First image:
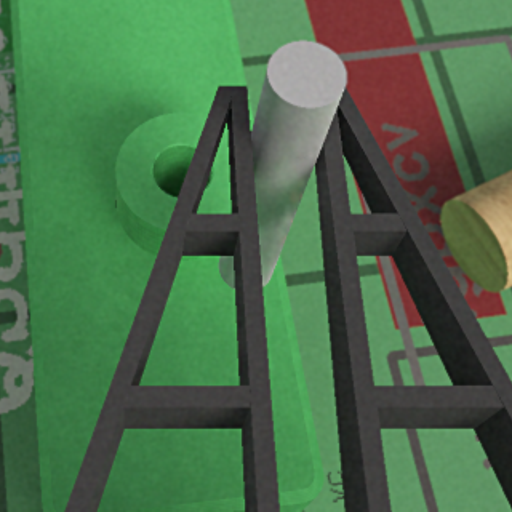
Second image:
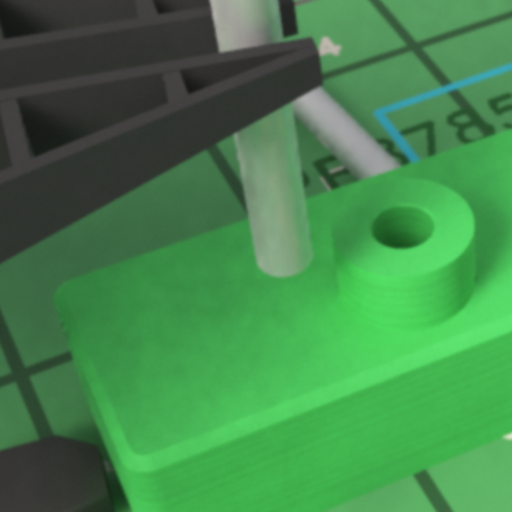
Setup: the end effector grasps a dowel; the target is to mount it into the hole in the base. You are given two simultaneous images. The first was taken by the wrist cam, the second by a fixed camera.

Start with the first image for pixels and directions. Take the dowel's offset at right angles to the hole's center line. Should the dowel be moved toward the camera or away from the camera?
away from the camera
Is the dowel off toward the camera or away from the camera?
toward the camera
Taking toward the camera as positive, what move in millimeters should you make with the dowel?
-19 mm
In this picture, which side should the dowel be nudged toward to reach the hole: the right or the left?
It should be nudged toward the left.
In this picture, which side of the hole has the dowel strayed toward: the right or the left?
It has strayed toward the right.
